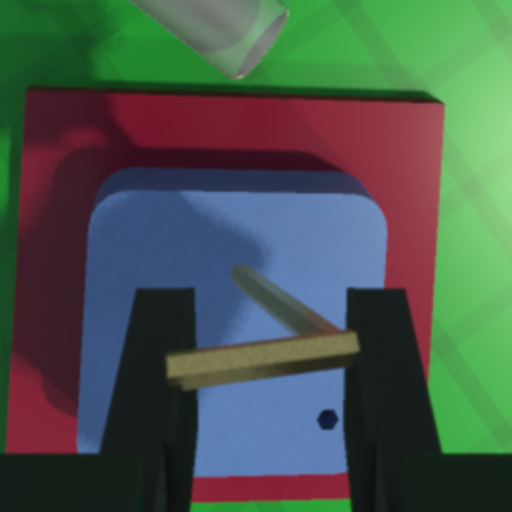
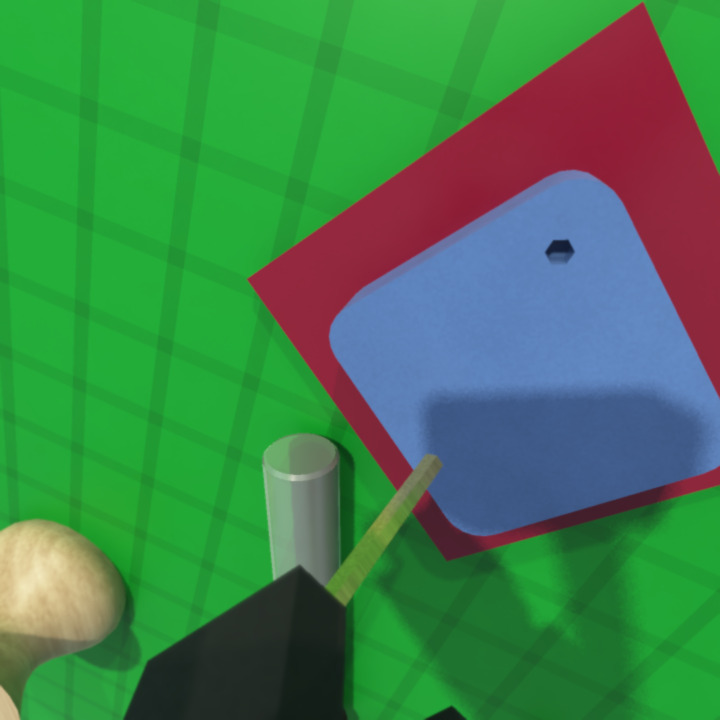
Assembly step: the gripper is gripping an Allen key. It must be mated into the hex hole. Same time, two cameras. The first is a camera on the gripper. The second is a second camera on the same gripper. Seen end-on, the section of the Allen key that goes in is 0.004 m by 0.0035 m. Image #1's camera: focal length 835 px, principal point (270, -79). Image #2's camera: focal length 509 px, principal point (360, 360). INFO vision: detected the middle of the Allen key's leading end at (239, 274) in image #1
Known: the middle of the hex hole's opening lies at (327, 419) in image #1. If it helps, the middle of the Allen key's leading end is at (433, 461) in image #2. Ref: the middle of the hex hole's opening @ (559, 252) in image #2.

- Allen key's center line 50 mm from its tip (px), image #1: (321, 337)
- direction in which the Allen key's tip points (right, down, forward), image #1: [-0.23, 0.24, 0.94]
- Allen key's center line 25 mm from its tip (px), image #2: (359, 563)
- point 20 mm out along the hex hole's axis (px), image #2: (572, 289)
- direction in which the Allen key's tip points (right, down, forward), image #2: [0.52, -0.43, 0.74]
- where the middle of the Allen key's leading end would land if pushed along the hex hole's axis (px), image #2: (441, 426)
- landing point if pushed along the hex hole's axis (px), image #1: (234, 247)

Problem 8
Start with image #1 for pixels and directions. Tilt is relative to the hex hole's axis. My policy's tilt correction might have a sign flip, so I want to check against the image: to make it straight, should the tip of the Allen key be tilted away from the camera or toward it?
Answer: The tip should be tilted toward the camera.

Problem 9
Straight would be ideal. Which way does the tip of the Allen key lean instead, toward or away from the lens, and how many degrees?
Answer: Away from the lens, 13.1°

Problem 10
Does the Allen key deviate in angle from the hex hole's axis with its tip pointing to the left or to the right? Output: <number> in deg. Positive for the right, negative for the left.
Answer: -10.5

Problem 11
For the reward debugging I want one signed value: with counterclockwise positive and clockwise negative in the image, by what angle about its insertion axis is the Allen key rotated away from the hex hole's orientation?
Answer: 4.2°

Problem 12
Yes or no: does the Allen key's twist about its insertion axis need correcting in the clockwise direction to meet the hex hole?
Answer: Yes

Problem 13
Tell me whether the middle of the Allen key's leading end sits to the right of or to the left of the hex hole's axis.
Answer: left

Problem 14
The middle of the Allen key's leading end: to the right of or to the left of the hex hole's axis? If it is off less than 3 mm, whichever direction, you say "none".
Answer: left

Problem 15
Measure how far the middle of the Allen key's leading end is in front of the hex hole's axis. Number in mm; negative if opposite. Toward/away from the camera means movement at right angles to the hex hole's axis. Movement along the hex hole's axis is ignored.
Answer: 38.2

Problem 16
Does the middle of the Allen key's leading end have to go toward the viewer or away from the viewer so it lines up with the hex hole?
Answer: away

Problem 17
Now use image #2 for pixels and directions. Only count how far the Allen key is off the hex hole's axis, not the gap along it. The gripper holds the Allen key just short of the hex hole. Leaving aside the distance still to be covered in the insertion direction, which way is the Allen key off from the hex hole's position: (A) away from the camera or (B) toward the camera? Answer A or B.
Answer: A

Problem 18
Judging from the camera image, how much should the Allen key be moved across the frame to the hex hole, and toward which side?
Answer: 17.6 mm toward the right

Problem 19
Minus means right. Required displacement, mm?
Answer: -17.6 mm
